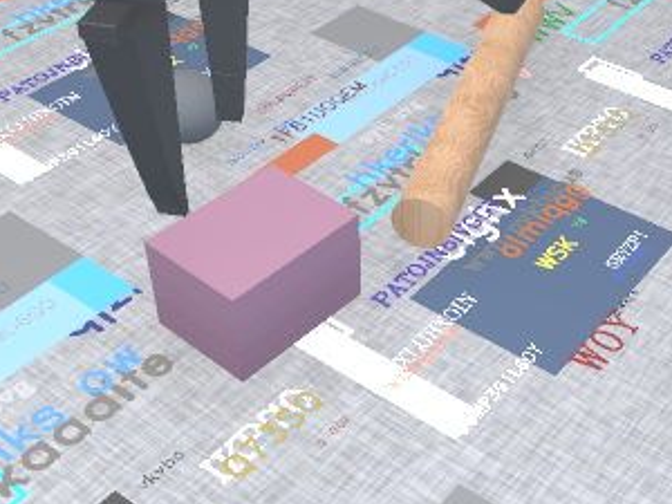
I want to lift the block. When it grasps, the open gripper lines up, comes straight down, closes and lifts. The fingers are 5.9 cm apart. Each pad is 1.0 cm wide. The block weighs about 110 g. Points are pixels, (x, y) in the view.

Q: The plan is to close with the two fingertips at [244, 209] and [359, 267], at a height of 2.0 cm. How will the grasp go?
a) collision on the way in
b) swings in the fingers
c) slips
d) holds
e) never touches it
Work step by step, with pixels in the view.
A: Way in: clear.
The fingers overlap it by 2.1 cm from their tips.
Width at the pads: 4.7 cm
Once gripped, the pads press on it head-on.
Weight: about 110 g
Center of mass: [257, 269], 2.4 cm horizontally from the middle of where it's gripped
The pads can hold that.
Answer: d
